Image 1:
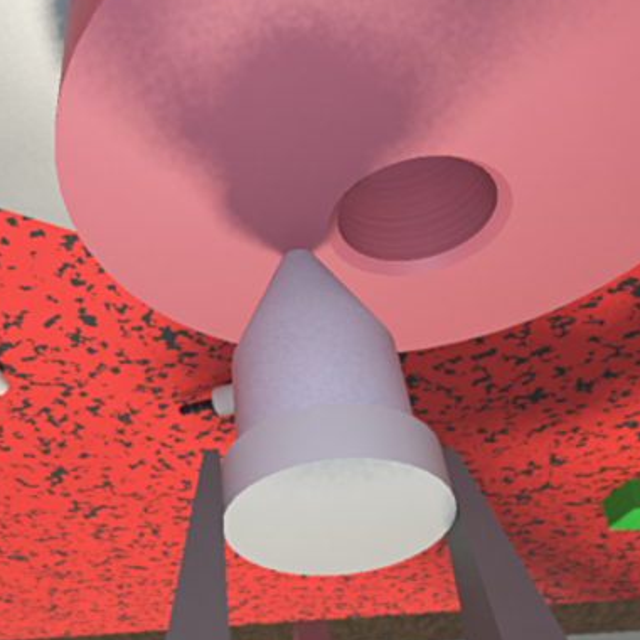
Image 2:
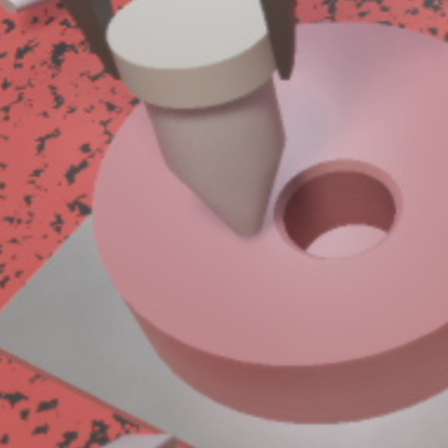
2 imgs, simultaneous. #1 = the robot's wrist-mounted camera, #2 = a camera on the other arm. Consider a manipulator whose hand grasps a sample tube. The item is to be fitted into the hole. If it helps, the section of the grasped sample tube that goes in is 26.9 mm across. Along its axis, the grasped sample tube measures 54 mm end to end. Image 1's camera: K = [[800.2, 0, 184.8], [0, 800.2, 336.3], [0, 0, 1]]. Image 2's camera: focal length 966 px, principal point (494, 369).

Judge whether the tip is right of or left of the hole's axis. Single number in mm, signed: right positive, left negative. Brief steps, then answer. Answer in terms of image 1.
Tip at (298, 262), hole at (418, 221)
Gap along the axis ≈ 2.6 mm
Pushed straight in, it lands at (297, 252)
Its miss has a component of 124.3 px left
Scale that way ≈ 5.63 px/mm
Offset = 124.3 / 5.63 = 22.1 mm
Answer: -22.1
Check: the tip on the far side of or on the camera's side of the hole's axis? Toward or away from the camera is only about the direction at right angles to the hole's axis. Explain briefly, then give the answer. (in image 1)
Image 1: tip at (298, 262), hole at (418, 221)
Image 2: tip at (248, 227), hole at (338, 207)
Let g be the gap along the axis, d the offset away from image 1's camera, and s the offset to the right in image 1
s ≈ -22.1 mm
In image 1 it looks 2.3 mm out along the axis: 0.77 g + 0.63 d + 0.06 s = 2.3
In image 2 it looks -0.1 mm out along the axis: 0.66 g - 0.75 d - 0.01 s = -0.1
Solving: g = 2.5 mm, d = 2.7 mm
Answer: Far side
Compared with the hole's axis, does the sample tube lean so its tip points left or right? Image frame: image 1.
Left
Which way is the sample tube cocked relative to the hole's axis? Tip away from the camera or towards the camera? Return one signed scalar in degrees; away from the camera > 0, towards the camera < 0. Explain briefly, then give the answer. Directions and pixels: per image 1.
Tip at (298, 262)
50 mm back along its center line: (334, 499)
If it were straight, that would be at (325, 523)
The difference has a component of 19.6 px towards the camera
At about 2.52 px/mm, that's 19.6 / 2.52 = 7.8 mm
Its back end leans asin(7.8 / 50) = 9° that way, so its tip points away from the camera
Answer: +9
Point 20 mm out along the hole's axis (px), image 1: (438, 313)
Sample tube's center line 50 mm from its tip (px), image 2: (195, 39)
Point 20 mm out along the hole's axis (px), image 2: (324, 150)
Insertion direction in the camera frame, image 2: [0.02, 0.51, 0.86]
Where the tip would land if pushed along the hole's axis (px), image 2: (250, 234)
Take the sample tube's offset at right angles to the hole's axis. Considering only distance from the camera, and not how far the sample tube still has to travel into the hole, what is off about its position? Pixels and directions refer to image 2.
It is too close to the camera
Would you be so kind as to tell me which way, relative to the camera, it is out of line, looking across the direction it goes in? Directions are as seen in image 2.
Toward the camera
